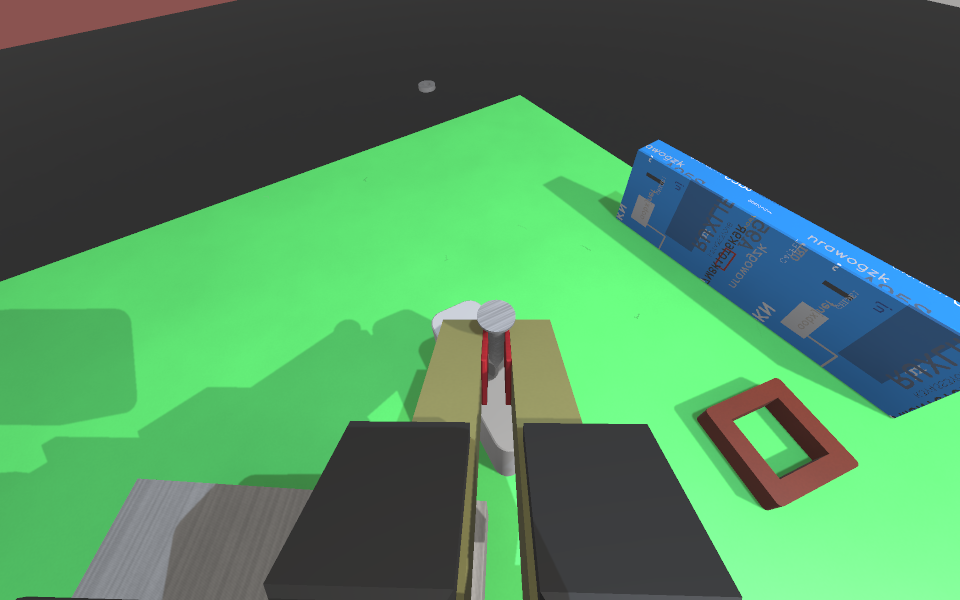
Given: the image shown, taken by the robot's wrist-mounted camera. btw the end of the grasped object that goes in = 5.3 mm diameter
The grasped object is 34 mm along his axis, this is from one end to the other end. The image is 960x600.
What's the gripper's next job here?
Move the grasped object 3.8 mm left. Then slide it straight in.
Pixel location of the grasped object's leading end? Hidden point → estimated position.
(496, 366)
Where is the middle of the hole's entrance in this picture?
(486, 369)
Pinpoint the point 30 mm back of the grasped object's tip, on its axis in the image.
(496, 322)
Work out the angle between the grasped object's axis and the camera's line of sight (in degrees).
26.6°
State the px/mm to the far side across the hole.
2.4
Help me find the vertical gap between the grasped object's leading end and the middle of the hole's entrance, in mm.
2.3 mm
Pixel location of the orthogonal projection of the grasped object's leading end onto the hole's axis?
(486, 366)
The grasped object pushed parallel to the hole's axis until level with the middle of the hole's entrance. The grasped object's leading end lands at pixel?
(496, 369)
